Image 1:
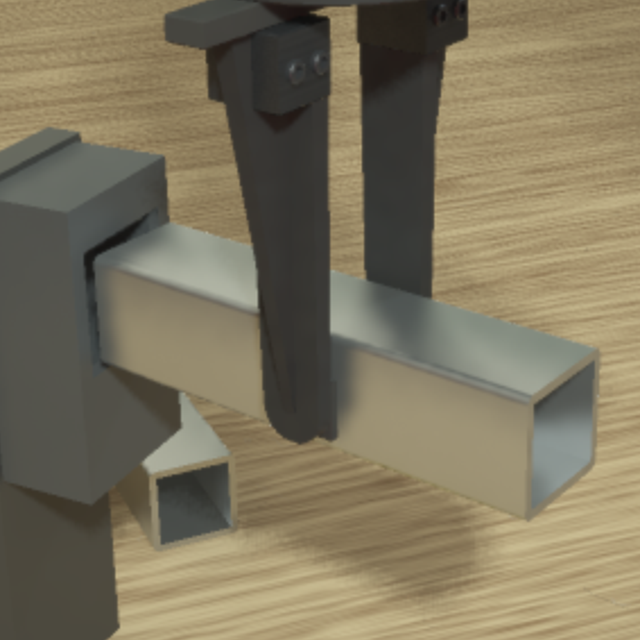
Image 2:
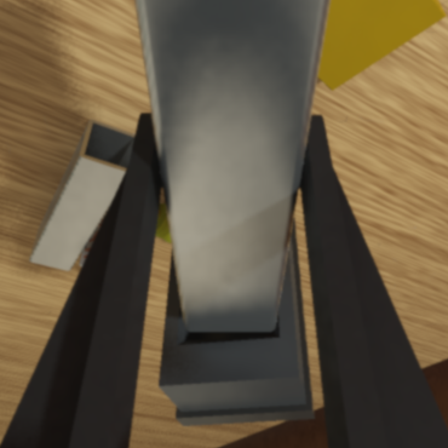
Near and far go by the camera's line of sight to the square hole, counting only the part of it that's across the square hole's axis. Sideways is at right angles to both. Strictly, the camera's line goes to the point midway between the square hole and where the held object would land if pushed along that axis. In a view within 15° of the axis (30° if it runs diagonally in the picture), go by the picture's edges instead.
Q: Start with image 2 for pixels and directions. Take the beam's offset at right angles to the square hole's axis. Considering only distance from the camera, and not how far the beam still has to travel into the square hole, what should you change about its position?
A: Move it farther from the camera
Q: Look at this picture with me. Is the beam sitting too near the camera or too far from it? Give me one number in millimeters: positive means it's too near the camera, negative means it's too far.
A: +1.9 mm
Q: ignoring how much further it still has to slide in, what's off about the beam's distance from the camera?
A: it's too close
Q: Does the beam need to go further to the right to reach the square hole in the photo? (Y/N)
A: N
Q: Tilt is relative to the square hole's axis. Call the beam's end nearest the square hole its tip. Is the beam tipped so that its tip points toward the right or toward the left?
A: Its tip points toward the left.
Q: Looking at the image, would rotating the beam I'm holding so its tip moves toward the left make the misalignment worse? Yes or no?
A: Yes
